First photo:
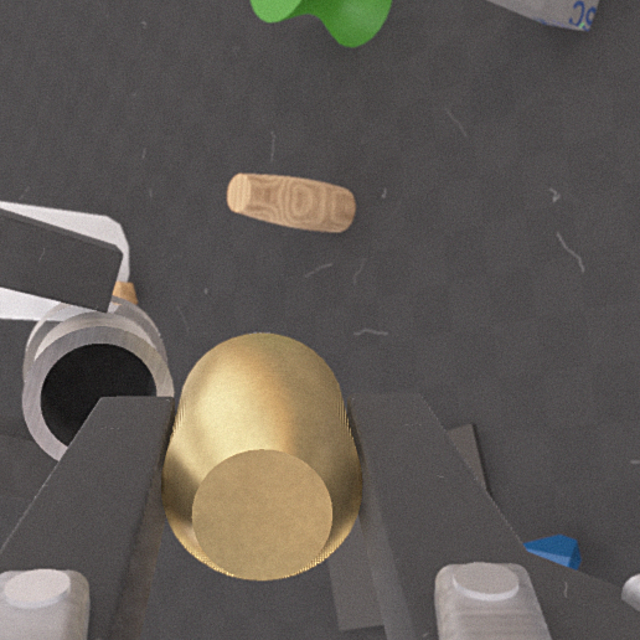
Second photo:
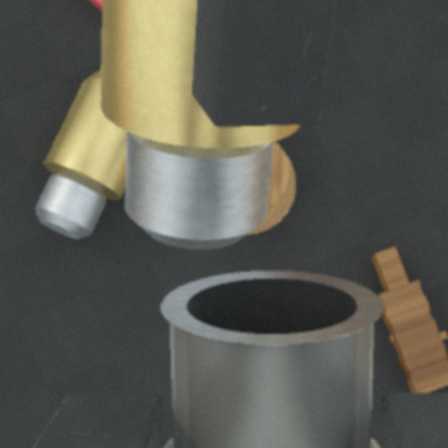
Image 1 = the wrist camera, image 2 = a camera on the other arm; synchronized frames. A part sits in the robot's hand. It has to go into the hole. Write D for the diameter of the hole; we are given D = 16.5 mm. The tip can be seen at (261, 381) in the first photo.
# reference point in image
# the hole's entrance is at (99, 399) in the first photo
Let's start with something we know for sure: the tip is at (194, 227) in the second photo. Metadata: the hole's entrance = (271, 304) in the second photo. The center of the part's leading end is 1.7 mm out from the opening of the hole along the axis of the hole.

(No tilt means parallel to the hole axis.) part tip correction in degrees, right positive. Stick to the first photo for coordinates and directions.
-11
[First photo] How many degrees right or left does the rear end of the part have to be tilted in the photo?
11° right.
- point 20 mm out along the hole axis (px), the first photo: (103, 444)
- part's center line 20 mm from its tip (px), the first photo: (261, 428)
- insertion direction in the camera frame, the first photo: [-0.21, -0.16, 0.96]
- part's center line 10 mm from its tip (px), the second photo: (200, 144)
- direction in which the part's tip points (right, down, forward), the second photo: [-0.08, 0.88, 0.46]
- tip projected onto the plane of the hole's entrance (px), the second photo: (195, 241)
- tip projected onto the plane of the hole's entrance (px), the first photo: (259, 378)
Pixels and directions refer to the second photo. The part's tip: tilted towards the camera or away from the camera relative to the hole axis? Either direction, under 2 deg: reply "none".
away
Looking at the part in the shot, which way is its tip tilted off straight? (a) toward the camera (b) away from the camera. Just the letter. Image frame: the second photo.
b
